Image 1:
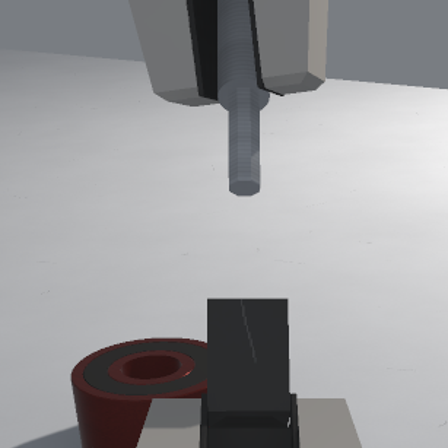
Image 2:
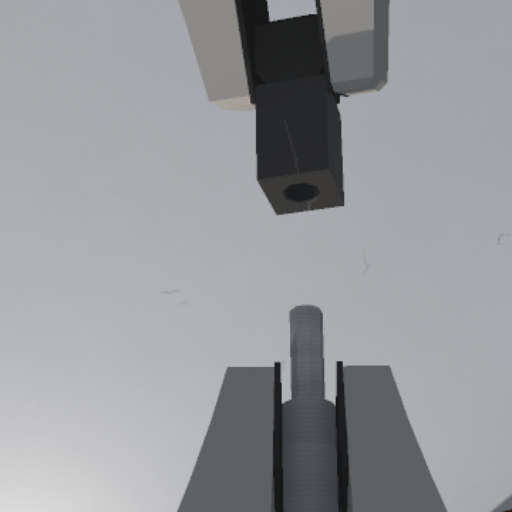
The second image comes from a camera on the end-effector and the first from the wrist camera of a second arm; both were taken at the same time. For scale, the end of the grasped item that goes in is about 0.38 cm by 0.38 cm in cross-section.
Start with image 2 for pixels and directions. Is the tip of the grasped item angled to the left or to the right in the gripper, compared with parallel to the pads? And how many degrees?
0°

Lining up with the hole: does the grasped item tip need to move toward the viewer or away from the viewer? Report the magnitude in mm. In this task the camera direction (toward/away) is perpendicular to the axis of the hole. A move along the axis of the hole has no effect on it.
Away, 0.1 mm
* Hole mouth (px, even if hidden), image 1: (247,314)
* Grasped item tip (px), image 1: (244,188)
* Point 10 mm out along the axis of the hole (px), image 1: (246,235)
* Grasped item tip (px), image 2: (306,311)
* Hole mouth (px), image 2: (301,193)
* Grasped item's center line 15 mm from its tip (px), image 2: (309,428)
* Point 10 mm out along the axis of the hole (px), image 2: (303,265)
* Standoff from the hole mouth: 16.1 mm
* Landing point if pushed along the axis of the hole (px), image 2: (302,192)
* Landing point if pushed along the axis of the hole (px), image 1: (246,314)
